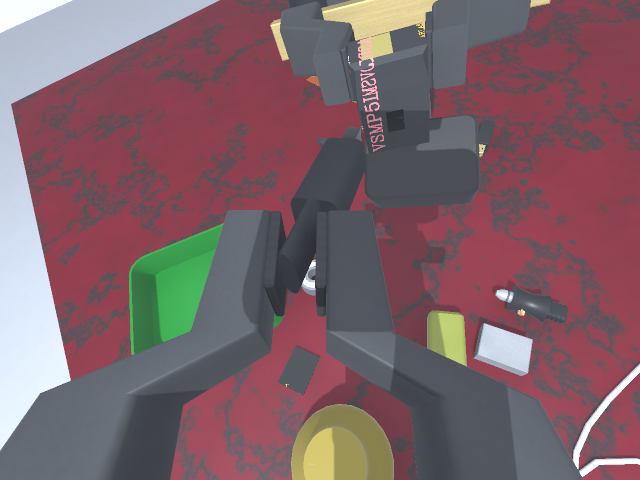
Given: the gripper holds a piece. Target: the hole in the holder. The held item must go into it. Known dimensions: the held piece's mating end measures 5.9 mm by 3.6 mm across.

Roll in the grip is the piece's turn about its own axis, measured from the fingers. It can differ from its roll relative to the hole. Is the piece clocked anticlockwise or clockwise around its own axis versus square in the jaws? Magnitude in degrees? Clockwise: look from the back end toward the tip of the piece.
Anticlockwise, 7 degrees
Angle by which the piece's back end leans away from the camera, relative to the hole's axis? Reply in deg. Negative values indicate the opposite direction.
-14
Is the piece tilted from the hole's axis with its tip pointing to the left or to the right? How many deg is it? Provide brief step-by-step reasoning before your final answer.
Tip at x=354, y=136
30 mm back along its center line: x=320, y=208
If it were straight, that would be at x=360, y=229
The difference has a component of 34.7 px to the left
At about 4.5 px/mm, that's 34.7 / 4.5 = 7.7 mm
Its back end leans asin(7.7 / 30) = 15° that way, so its tip points to the right
So: Right, 15 degrees
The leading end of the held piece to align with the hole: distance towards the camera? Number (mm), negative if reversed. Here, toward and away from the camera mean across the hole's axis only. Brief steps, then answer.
Tip at x=354, y=136, hole at x=395, y=121
Gap along the axis ≈ 1.2 mm
Pushed straight in, it lands at x=354, y=133
Its miss has a component of 5.5 px further from the camera
Scale that way ≈ 2.94 px/mm
Offset = 5.5 / 2.94 = 1.9 mm
So: 1.9
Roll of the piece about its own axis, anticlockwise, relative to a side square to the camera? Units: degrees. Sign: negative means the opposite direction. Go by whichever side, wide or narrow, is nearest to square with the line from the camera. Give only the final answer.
26
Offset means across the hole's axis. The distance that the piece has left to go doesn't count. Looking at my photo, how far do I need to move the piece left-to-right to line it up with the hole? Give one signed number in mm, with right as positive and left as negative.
+11.1 mm
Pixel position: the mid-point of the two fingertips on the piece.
x=301, y=232
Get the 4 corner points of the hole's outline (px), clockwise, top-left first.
x=386, y=113, x=403, y=109, x=404, y=129, x=388, y=132
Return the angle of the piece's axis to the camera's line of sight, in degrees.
33 degrees
